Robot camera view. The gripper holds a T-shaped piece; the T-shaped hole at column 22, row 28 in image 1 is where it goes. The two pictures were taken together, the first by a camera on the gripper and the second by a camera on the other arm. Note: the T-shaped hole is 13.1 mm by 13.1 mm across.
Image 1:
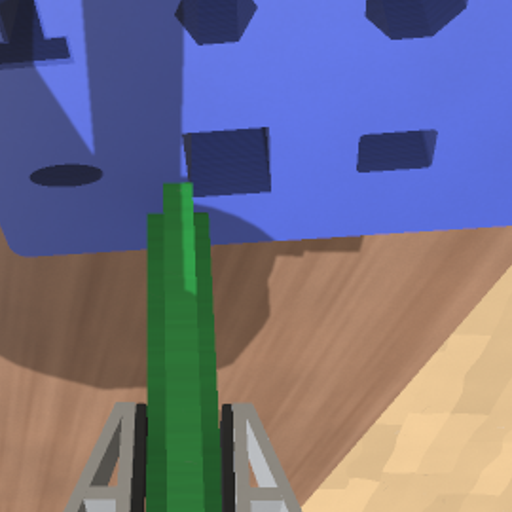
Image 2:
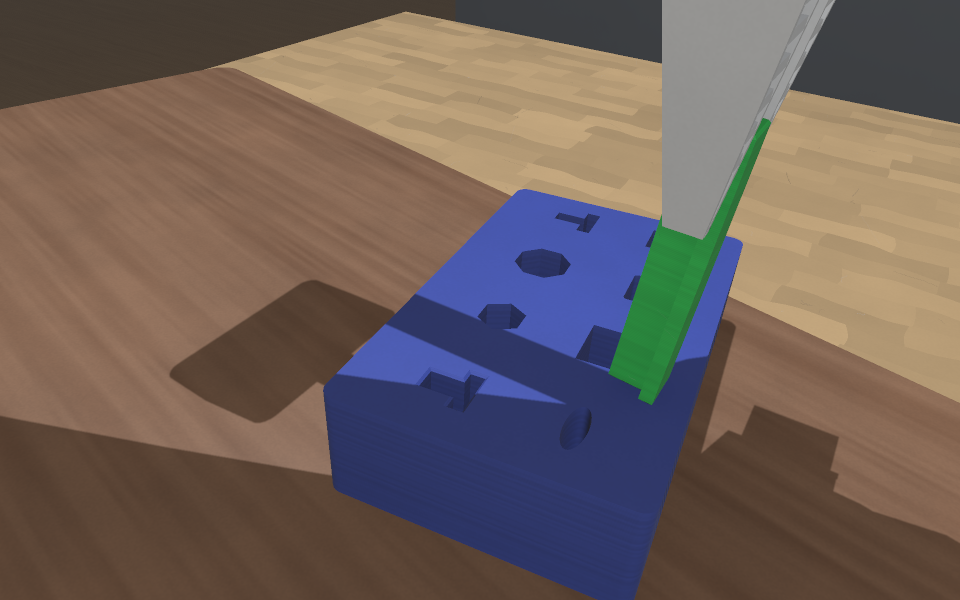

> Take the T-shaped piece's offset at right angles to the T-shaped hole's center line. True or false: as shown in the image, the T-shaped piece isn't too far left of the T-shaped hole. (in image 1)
True
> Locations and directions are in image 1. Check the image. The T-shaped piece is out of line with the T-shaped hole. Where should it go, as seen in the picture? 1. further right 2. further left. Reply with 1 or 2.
2
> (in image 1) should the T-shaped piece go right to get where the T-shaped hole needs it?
no
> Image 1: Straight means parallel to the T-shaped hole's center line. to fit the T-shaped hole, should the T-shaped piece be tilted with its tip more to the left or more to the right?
right
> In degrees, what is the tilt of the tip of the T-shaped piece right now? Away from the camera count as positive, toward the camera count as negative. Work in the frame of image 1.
-5°
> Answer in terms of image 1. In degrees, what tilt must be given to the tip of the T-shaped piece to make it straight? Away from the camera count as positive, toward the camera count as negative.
+5°
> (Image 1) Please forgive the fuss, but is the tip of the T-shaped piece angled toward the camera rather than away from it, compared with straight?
Yes
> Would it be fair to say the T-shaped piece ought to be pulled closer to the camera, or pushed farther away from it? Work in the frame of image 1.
pulled
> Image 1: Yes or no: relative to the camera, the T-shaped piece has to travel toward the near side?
Yes
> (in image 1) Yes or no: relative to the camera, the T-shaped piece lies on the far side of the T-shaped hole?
Yes
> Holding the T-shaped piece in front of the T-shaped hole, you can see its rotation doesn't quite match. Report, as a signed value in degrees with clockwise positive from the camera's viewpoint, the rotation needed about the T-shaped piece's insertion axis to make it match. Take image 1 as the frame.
-6 degrees
